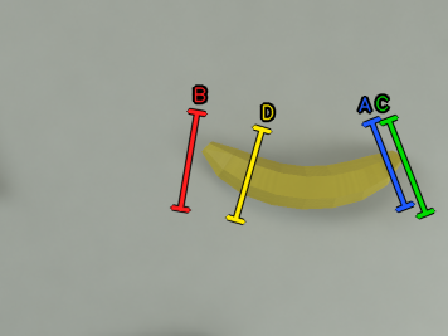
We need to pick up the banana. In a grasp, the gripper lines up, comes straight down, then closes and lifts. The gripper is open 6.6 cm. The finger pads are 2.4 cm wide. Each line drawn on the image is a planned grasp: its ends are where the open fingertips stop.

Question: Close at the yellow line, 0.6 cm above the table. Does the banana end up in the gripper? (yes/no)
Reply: yes
